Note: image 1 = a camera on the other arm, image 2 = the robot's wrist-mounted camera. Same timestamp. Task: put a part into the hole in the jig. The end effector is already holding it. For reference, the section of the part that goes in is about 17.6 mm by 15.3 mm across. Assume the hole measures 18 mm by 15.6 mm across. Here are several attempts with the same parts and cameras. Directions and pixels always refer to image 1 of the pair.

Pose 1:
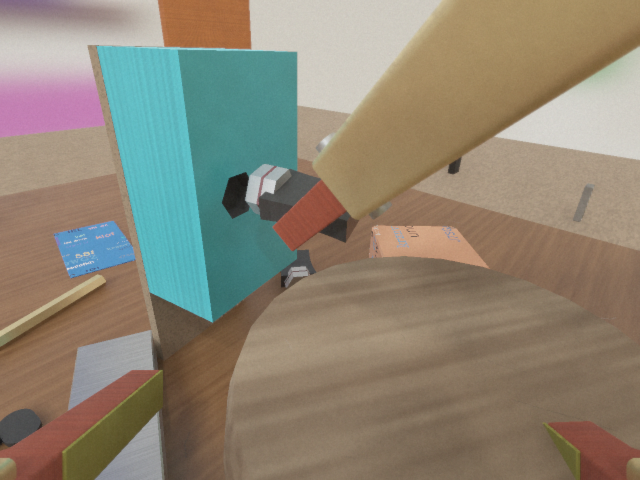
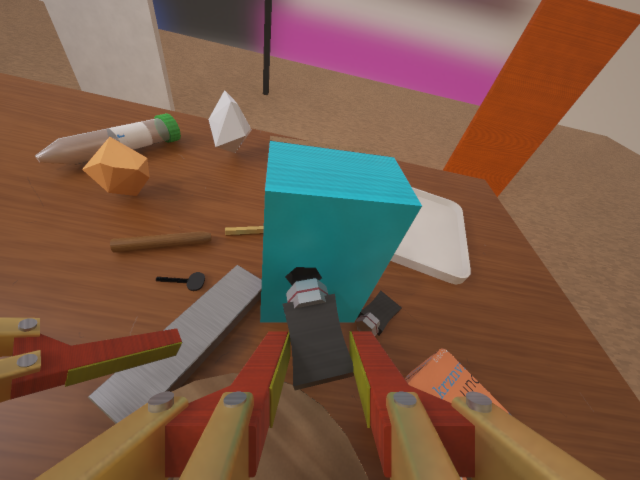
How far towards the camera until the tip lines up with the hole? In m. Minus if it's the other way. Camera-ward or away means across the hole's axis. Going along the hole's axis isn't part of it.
-0.0020

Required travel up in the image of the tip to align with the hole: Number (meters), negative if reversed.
-0.0041

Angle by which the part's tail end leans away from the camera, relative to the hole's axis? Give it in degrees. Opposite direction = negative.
9

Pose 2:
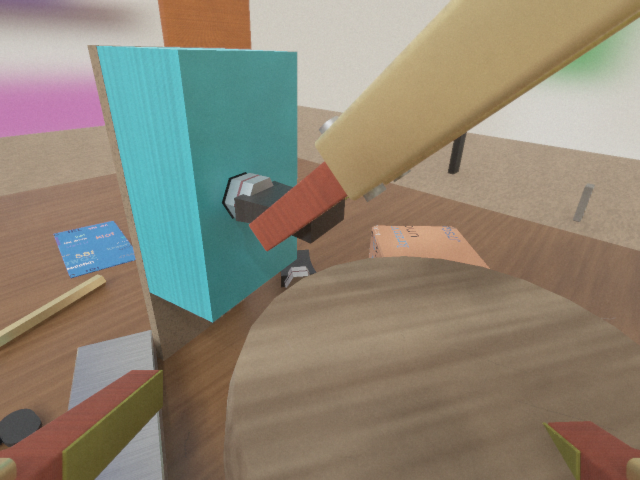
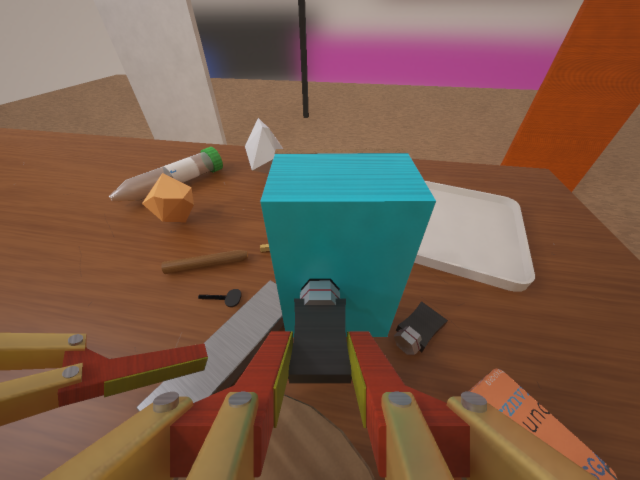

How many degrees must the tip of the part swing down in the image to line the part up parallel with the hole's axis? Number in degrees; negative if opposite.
0

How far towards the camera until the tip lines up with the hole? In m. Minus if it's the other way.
-0.0001

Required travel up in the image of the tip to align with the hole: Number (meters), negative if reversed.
0.0000

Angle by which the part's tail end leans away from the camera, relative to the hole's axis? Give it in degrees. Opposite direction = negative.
0

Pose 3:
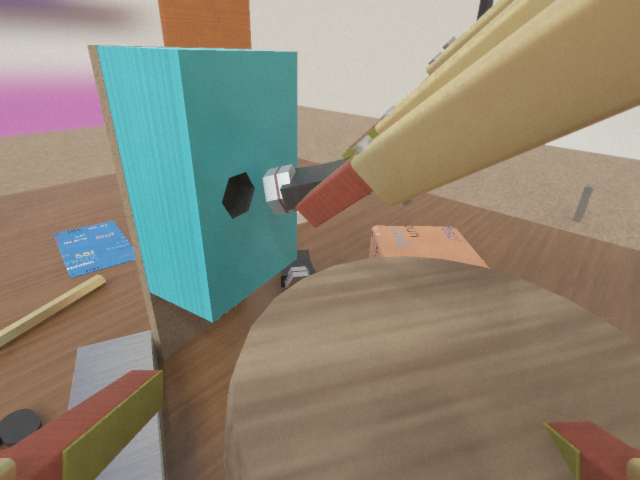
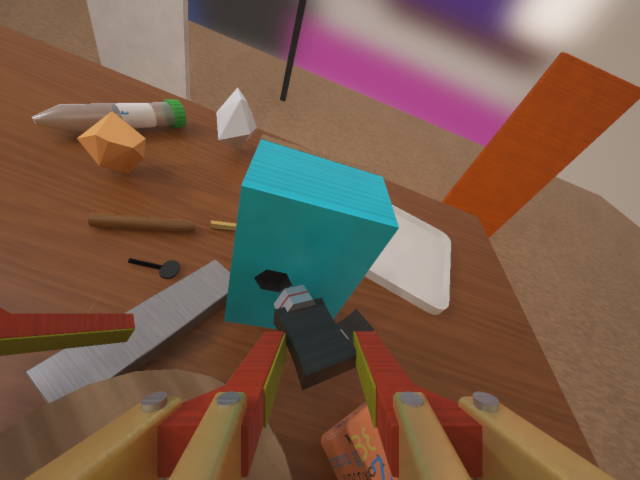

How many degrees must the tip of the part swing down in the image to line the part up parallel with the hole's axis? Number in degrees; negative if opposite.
-25

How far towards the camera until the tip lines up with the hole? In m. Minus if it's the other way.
0.0087

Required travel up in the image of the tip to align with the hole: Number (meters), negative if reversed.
-0.0040

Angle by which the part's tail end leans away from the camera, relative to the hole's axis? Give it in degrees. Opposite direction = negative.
15

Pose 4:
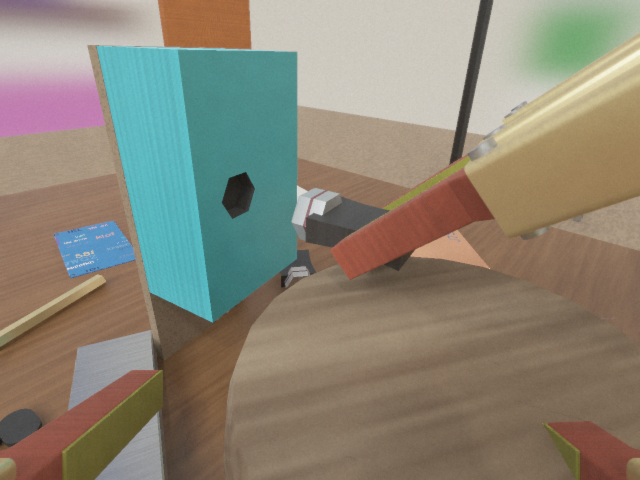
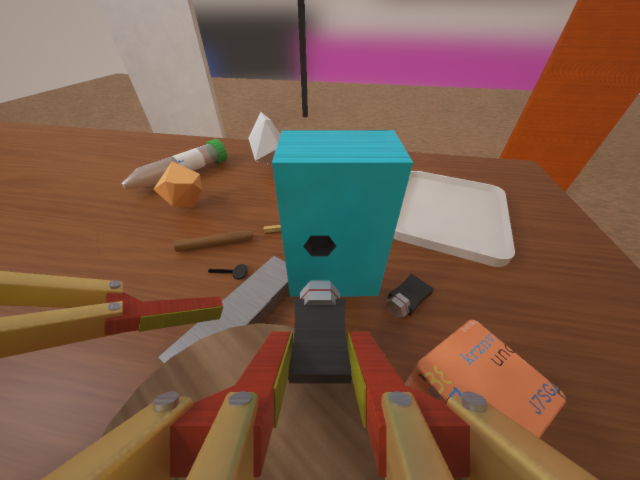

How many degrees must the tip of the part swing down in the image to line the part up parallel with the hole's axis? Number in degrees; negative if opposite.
0

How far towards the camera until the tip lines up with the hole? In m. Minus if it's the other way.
0.0000

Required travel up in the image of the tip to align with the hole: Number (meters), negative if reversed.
0.0000

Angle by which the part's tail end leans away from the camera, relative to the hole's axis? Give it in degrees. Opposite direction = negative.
0
